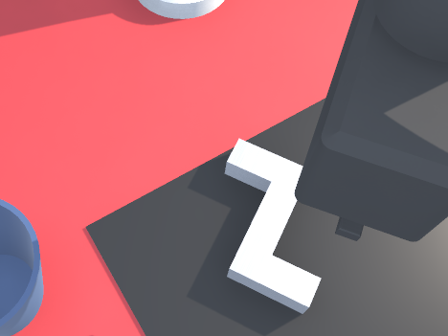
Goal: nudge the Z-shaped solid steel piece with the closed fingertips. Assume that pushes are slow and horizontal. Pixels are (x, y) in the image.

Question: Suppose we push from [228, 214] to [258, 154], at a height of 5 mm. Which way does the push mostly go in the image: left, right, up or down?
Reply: up

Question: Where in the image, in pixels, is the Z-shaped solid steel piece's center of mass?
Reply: [269, 222]

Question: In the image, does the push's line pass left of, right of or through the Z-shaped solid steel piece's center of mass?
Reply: Left of it

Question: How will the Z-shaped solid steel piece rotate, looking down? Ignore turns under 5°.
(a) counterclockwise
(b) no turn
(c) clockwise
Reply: c
